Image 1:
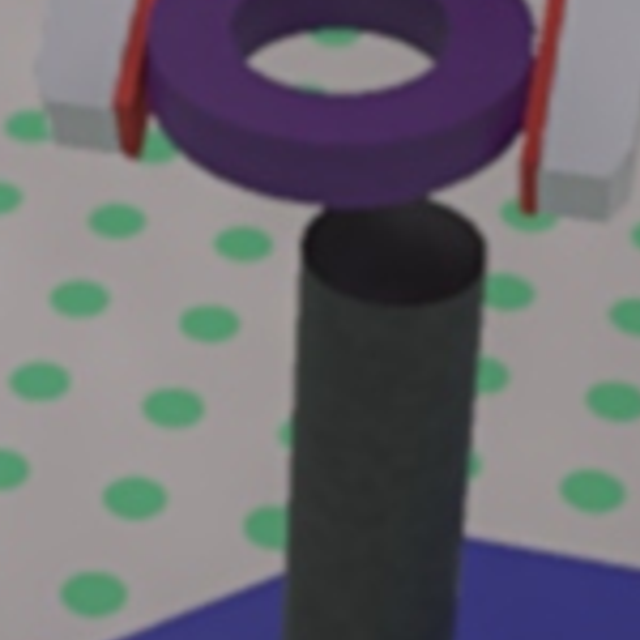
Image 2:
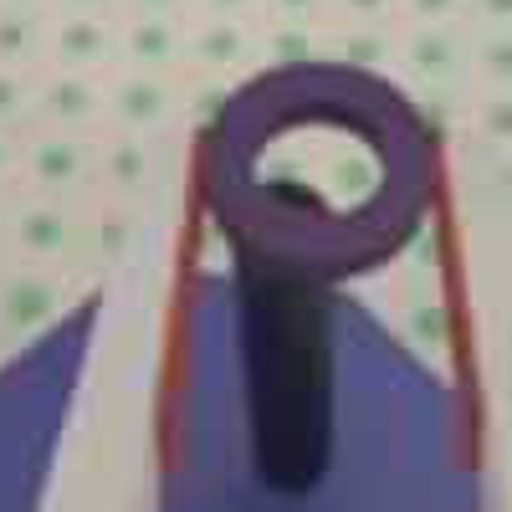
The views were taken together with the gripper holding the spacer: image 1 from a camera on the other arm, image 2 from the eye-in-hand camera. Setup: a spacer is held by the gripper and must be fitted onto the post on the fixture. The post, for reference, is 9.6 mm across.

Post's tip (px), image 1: (394, 248)
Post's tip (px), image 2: (281, 226)
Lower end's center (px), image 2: (318, 180)
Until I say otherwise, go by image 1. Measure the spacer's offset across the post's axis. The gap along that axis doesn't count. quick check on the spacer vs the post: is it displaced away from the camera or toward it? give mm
away from the camera, 0.8 mm
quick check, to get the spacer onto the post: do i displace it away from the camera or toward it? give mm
toward the camera, 0.8 mm
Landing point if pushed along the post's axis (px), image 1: (331, 235)
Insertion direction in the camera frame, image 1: [0.02, 0.82, 0.57]
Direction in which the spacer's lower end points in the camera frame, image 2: [-0.03, 0.65, 0.76]
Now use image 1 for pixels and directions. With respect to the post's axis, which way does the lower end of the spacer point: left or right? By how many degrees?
Right, 1.7°
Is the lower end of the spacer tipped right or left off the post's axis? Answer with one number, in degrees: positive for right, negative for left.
+1.7
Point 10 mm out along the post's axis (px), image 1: (404, 86)
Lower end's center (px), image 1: (339, 94)
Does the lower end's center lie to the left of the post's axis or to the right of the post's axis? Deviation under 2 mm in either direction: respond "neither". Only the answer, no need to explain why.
Left
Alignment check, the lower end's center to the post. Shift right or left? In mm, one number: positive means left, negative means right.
-3.2
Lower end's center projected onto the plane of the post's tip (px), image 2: (318, 230)
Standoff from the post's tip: 8.8 mm
